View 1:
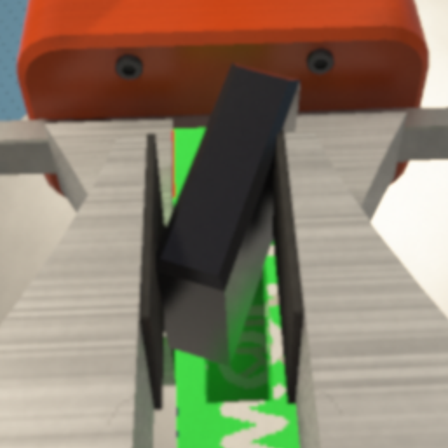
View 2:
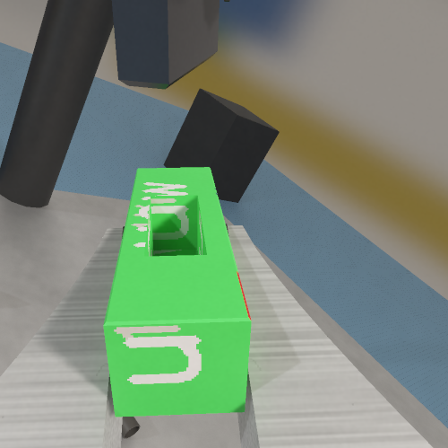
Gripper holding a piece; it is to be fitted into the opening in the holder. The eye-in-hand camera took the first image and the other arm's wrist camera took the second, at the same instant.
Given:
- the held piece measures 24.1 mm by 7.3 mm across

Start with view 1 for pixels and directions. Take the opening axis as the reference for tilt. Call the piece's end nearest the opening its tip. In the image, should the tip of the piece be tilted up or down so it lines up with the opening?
up

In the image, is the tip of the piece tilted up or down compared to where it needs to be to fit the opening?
down

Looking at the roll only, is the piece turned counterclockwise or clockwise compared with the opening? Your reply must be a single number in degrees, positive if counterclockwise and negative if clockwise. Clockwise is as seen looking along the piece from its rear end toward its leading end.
-20

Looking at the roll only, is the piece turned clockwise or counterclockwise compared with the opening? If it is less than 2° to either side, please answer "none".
Clockwise

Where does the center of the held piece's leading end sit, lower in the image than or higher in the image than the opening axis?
Lower

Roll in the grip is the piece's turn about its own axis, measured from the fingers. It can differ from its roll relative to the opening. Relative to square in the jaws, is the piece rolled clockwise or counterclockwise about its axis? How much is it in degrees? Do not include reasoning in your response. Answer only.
Clockwise, 20°

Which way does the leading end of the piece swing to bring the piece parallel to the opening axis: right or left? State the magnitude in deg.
Left, 1°

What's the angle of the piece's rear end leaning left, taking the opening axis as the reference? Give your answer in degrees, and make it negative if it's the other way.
1
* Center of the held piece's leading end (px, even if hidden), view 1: [232, 267]
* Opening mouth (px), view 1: [236, 311]
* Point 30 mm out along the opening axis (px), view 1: [236, 248]
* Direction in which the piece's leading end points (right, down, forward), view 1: [0.00, 0.45, 0.89]
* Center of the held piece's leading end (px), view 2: [174, 70]
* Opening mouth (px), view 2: [174, 221]
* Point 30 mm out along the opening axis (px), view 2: [169, 32]
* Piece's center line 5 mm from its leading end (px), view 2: [173, 33]
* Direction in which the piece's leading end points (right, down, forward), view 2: [-0.01, 0.81, 0.59]
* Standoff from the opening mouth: 25 mm
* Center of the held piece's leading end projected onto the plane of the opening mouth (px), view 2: [177, 219]
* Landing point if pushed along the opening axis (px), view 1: [232, 316]

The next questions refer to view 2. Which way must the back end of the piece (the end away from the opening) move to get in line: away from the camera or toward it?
Away from the camera

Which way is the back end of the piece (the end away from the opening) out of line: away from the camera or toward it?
Toward it

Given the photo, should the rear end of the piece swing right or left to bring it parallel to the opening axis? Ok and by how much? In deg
Left, 1°
